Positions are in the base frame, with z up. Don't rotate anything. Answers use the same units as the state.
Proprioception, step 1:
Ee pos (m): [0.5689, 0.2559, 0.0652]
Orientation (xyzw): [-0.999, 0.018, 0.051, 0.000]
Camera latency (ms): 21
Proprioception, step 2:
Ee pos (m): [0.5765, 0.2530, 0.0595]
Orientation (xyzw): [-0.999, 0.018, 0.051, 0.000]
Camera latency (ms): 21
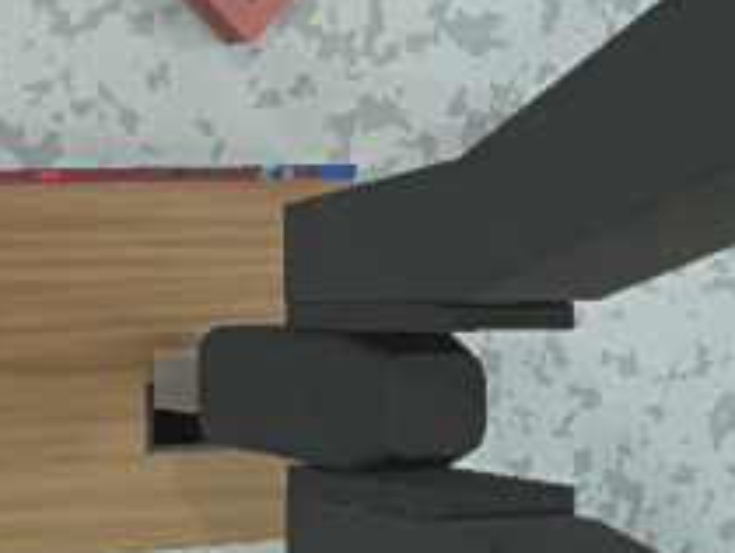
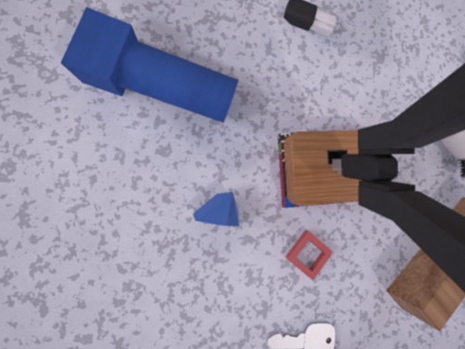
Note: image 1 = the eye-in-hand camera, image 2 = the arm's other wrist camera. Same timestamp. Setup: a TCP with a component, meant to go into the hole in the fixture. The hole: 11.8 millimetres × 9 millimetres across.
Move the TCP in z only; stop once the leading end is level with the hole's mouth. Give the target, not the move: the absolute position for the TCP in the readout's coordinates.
[0.5765, 0.2530, 0.0577]

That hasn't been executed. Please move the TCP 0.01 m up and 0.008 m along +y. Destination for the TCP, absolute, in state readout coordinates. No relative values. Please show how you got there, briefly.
Now at [0.5765, 0.2530, 0.0595]
Move by [0.0000, 0.0080, 0.0100]
x: 0.5765 + 0.0000 = 0.5765
y: 0.2530 + 0.0080 = 0.2610
z: 0.0595 + 0.0100 = 0.0695
Final answer: [0.5765, 0.2610, 0.0695]

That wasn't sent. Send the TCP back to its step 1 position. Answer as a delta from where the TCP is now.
[-0.0076, 0.0029, 0.0057]
